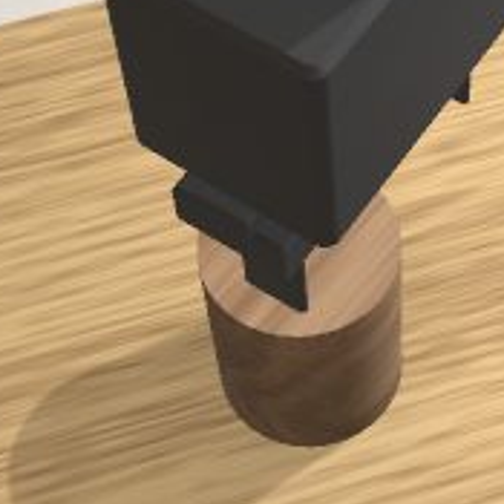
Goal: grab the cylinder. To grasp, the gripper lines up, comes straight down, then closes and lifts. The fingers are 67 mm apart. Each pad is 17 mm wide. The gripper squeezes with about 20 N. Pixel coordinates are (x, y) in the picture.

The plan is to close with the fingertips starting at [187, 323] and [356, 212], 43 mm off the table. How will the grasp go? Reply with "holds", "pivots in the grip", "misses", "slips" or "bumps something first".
holds
